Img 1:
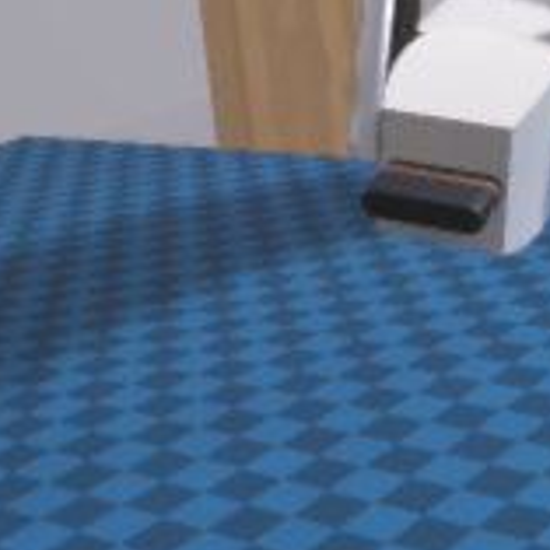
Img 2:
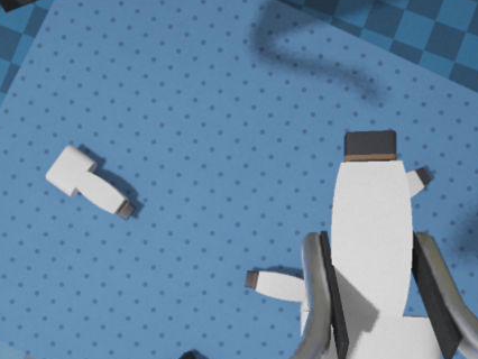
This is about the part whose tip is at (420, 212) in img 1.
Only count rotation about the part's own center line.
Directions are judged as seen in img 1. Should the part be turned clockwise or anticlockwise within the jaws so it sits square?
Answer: Anticlockwise
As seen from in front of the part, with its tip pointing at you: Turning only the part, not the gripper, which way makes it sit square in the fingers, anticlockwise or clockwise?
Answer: Anticlockwise
